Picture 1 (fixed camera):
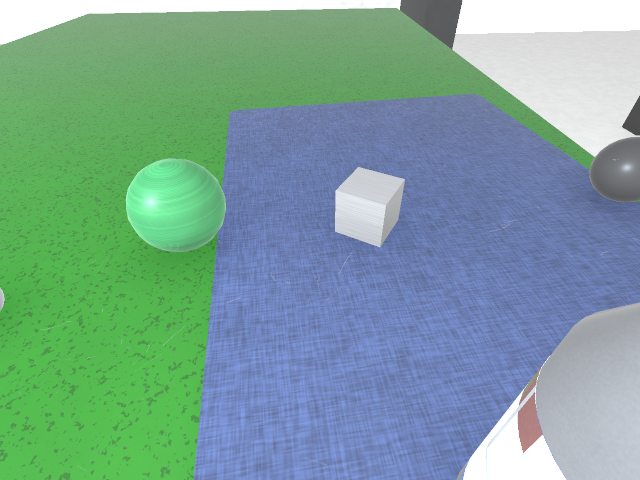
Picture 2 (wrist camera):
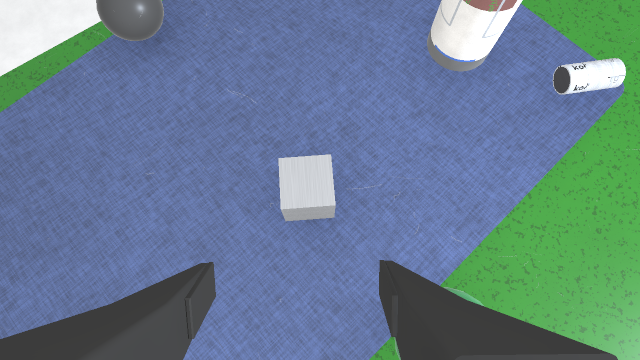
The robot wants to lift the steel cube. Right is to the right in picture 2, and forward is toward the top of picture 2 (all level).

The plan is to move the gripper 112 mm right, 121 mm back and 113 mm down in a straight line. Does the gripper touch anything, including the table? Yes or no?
No
